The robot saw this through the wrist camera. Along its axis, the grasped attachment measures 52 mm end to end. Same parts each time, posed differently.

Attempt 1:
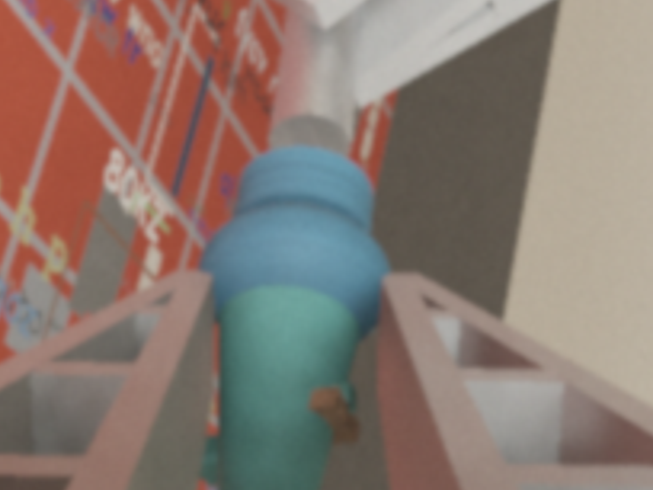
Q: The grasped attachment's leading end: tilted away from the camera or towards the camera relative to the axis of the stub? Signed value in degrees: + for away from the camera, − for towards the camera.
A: 0.0

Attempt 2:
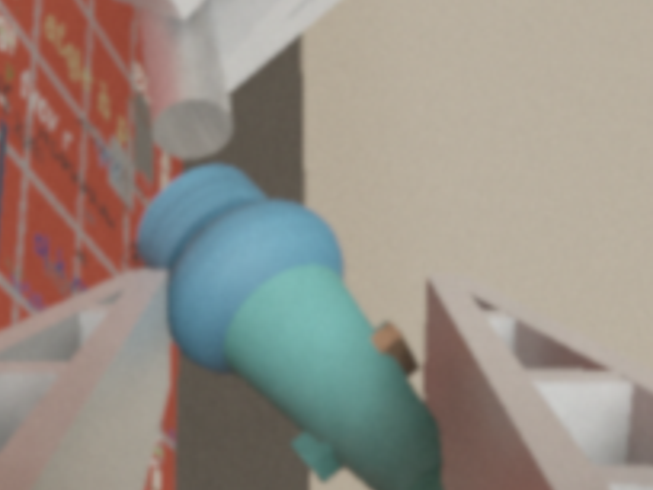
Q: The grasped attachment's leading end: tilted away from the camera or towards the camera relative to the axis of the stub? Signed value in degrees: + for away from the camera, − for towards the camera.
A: 5.3

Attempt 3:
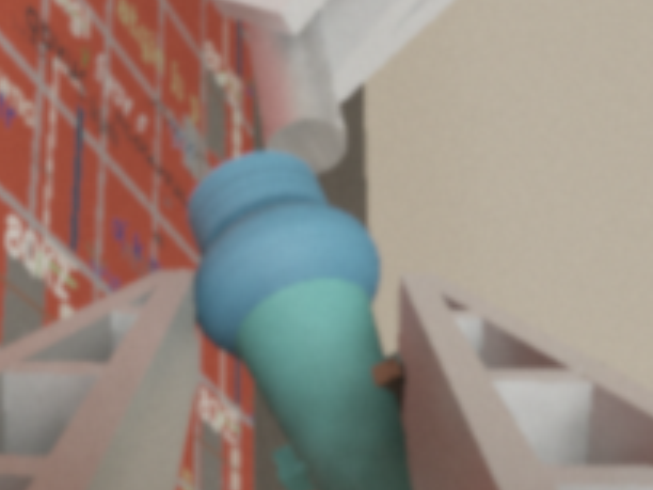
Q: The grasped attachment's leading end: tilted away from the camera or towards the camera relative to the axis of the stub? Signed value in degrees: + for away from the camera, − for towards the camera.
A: 0.2

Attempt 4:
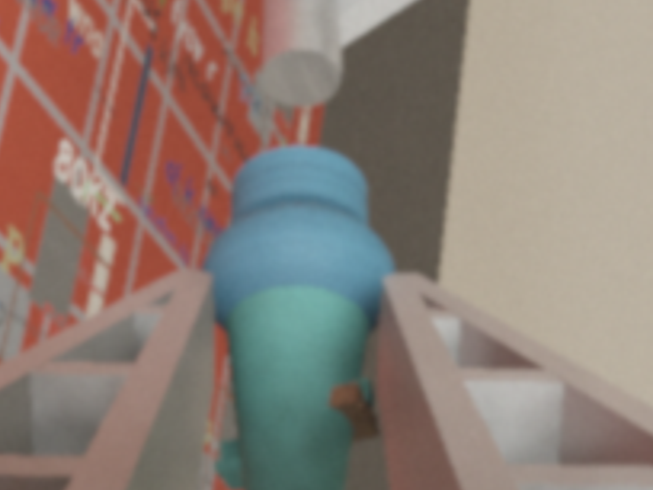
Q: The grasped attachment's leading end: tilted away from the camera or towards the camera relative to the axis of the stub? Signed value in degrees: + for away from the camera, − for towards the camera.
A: 0.0

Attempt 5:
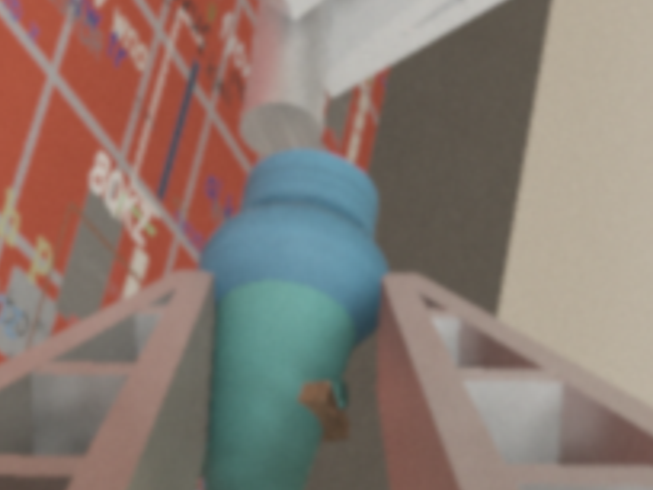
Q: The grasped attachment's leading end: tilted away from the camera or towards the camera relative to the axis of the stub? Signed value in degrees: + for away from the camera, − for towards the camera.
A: 2.3

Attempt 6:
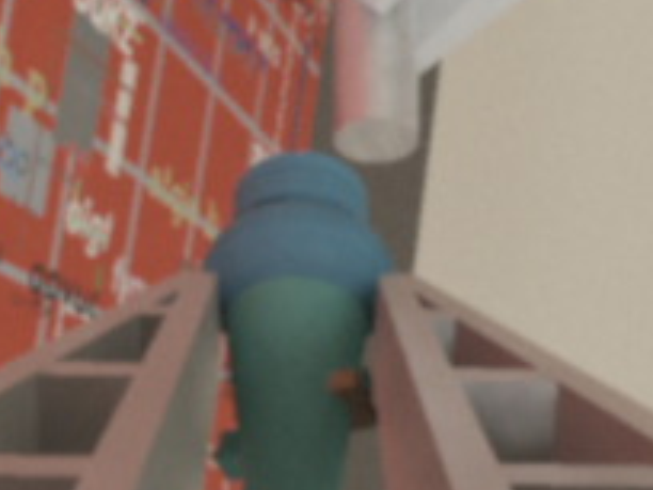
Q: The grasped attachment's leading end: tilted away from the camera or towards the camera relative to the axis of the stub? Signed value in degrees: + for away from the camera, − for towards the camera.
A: 17.9

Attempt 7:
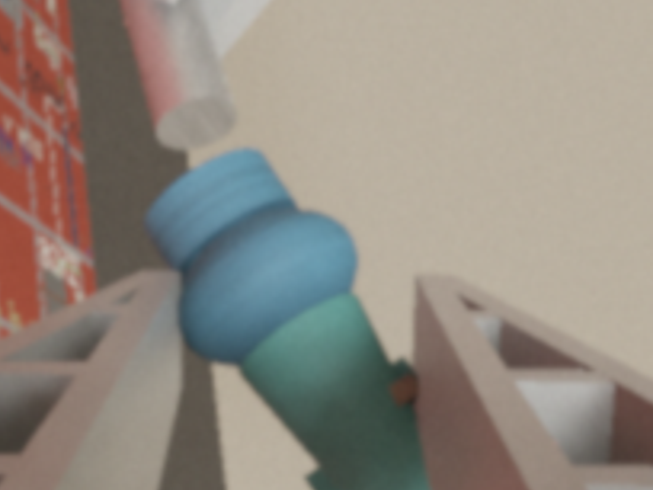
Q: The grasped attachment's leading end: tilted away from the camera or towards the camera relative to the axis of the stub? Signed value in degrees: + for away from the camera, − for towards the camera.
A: -11.8

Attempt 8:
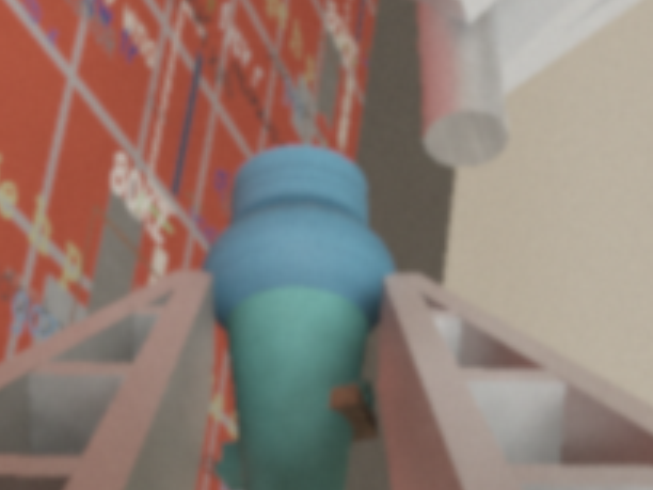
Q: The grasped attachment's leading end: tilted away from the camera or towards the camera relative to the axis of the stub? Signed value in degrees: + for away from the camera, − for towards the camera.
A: 0.0
